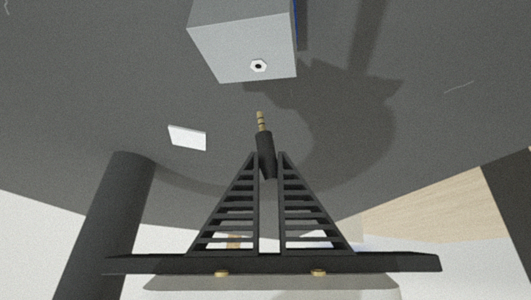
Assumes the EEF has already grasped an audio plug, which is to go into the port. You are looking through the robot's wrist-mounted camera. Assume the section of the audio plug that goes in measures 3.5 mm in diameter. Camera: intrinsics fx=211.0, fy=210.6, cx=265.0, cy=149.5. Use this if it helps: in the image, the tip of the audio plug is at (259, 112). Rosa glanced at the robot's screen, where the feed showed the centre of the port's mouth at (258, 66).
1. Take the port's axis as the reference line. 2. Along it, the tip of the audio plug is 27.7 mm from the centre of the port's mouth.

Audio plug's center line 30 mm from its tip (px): (268, 163)
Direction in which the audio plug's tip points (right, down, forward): [-0.15, -0.91, 0.38]
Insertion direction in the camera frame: [0.07, -0.93, 0.36]
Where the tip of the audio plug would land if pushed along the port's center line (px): (263, 71)
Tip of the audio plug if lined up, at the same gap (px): (254, 107)
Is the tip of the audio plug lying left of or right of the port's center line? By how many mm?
Right, 3.1 mm
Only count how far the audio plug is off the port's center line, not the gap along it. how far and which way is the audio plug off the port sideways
3.1 mm right
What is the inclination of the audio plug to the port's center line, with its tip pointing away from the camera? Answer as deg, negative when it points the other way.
3
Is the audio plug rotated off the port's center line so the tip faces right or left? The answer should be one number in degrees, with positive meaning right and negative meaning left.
-12
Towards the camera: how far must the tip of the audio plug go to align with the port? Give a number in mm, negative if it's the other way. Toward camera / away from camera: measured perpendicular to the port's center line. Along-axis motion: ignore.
4.2
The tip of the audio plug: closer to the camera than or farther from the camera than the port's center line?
Farther
